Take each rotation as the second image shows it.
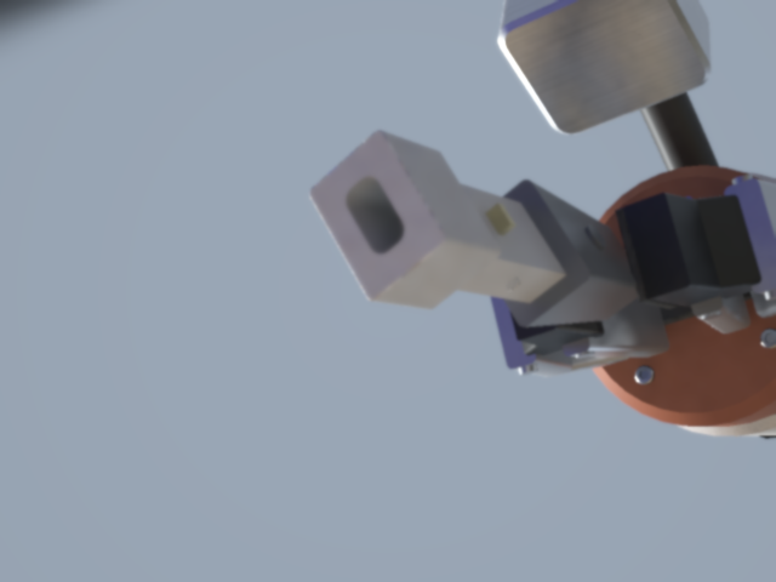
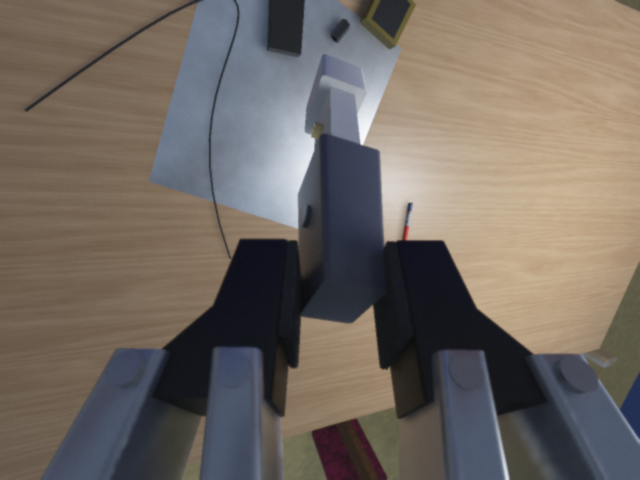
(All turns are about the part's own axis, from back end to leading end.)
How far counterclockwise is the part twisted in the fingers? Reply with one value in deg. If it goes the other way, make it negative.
-19
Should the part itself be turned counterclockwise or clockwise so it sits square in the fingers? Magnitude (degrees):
19 degrees counterclockwise
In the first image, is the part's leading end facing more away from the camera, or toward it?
Toward
